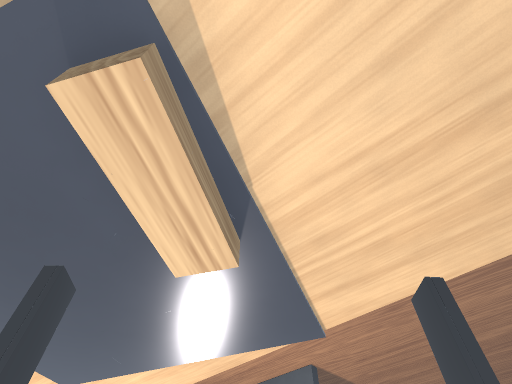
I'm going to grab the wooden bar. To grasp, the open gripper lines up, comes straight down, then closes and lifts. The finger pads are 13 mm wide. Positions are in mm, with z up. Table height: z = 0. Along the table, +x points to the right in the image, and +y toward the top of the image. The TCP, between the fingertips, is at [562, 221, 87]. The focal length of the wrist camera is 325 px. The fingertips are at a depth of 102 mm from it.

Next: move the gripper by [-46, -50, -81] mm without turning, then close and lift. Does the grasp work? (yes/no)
yes

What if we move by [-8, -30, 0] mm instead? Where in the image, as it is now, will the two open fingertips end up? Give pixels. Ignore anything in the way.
[79, 327] and [372, 335]
